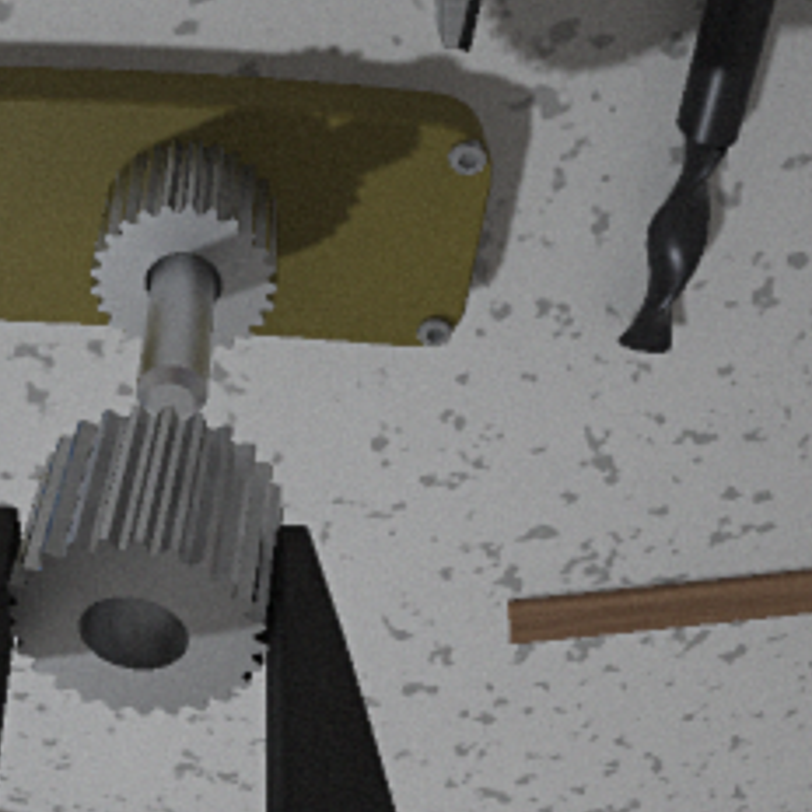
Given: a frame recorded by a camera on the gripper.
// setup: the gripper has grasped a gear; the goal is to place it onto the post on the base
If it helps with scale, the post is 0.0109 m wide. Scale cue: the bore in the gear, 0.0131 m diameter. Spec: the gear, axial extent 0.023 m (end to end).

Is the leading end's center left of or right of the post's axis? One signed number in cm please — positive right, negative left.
+0.02

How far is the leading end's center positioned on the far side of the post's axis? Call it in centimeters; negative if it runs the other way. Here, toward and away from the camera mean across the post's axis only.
-0.83

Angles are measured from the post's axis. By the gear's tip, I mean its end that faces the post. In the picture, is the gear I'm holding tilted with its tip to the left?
No

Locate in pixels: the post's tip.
(170, 401)

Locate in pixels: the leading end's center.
(162, 499)

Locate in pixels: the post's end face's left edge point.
(148, 399)

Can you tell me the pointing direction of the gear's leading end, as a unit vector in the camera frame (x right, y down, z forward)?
[0.15, -0.73, 0.66]

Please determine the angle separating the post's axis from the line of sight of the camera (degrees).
40

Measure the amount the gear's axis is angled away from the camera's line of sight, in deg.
44

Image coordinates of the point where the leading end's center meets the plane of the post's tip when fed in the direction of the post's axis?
(176, 358)

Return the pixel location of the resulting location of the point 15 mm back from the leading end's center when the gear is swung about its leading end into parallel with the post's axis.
(153, 586)

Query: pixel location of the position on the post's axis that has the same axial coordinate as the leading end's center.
(155, 543)
